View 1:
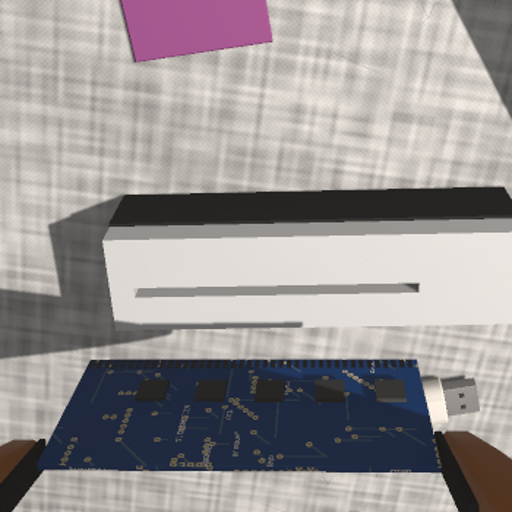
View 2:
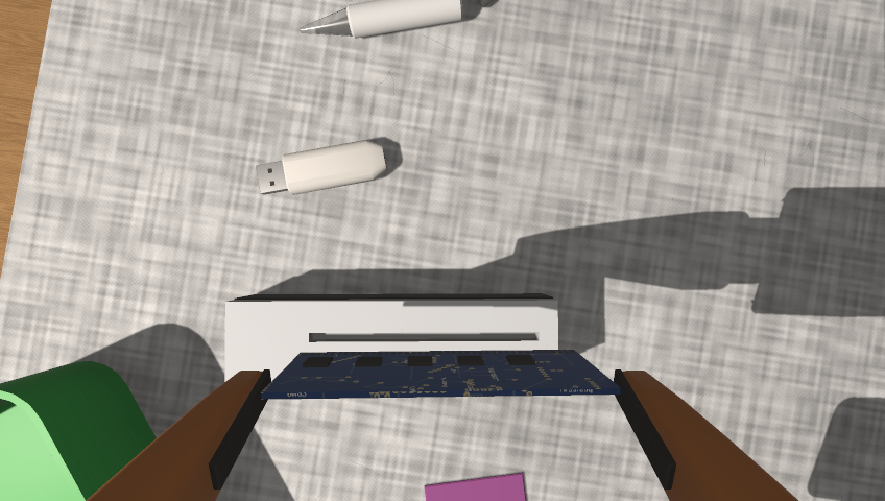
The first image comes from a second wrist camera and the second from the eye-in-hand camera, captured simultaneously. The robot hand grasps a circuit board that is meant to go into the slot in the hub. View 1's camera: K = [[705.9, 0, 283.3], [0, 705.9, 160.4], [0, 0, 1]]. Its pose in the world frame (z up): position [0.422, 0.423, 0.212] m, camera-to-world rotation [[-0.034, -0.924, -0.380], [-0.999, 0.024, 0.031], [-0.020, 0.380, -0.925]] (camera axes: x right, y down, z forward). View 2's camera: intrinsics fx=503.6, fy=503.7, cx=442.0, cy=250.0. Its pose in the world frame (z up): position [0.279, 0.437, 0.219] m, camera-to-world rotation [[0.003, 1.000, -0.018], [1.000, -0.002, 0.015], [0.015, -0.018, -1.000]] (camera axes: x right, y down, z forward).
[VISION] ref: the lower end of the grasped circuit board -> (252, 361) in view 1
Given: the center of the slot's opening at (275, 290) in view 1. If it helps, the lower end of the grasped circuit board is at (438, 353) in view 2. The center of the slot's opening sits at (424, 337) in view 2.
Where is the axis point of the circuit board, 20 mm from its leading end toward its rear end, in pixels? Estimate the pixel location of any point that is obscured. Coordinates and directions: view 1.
(244, 413)
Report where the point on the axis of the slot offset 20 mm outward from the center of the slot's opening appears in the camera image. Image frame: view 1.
(273, 331)
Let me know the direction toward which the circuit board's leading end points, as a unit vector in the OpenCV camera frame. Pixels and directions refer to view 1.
[0.04, -0.32, 0.95]
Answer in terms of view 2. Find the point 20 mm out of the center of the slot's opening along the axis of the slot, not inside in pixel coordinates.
(422, 346)
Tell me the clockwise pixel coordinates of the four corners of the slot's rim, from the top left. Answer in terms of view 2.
(309, 333), (537, 332), (537, 340), (309, 342)
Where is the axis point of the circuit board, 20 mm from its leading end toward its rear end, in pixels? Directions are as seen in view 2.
(440, 372)
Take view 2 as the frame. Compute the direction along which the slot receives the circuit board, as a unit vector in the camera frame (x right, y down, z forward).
[-0.01, 0.02, 1.00]
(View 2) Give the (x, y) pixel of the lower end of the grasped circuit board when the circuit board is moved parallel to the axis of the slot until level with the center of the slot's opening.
(437, 336)
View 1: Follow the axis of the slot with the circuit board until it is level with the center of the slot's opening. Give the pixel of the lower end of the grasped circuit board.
(258, 290)
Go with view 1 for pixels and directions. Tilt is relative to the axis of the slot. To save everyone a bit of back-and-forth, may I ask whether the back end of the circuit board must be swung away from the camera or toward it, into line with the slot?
Away
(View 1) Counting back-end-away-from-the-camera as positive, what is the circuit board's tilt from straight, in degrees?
-4 degrees
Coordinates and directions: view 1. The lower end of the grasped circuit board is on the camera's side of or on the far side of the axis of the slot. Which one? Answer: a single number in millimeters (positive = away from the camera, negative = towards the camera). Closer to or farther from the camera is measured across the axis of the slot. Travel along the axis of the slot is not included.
0.6
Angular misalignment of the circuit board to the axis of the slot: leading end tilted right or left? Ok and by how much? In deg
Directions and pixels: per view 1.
2° right
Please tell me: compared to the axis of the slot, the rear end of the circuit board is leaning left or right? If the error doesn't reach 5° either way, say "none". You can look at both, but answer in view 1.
none
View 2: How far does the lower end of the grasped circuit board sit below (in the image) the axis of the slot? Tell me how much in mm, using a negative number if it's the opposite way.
-0.1
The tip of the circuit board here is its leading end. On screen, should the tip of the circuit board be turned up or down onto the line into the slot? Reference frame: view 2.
down
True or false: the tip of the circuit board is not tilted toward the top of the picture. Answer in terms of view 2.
False
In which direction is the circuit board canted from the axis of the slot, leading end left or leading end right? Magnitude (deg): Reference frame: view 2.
1° left
